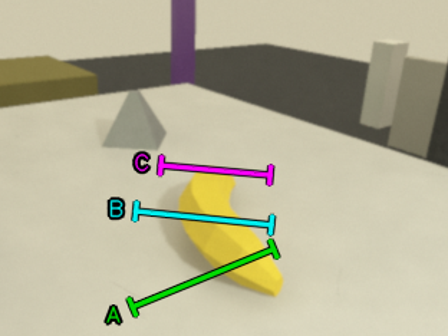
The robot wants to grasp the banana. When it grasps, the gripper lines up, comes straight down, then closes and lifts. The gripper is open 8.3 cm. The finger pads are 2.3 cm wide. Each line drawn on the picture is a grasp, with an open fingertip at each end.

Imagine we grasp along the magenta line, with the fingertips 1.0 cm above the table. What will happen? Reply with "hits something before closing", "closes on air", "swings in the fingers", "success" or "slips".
slips
